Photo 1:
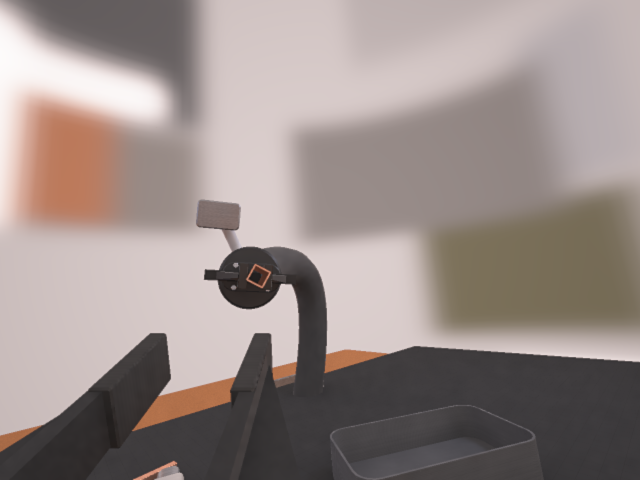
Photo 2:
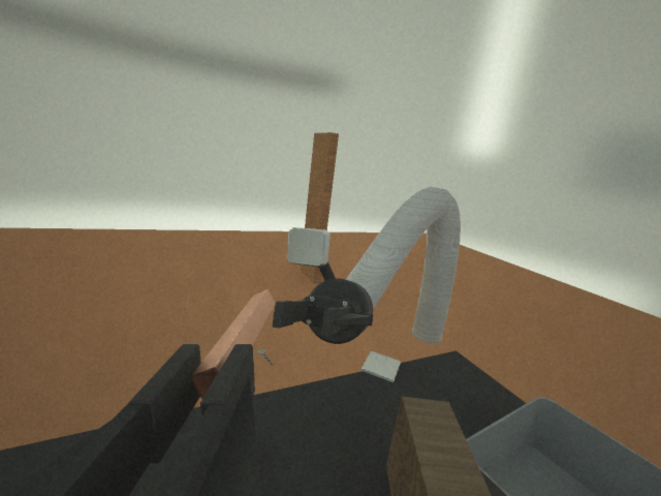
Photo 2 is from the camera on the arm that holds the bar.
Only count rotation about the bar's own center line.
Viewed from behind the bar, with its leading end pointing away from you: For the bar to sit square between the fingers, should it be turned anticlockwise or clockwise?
Clockwise
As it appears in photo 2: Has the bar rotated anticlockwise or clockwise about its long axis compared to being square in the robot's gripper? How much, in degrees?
24° anticlockwise
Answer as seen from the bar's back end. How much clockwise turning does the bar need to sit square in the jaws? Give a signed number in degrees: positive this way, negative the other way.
24
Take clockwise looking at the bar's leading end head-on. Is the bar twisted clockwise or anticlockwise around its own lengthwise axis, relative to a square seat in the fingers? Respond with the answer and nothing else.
Clockwise
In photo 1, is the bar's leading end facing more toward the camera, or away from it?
Toward
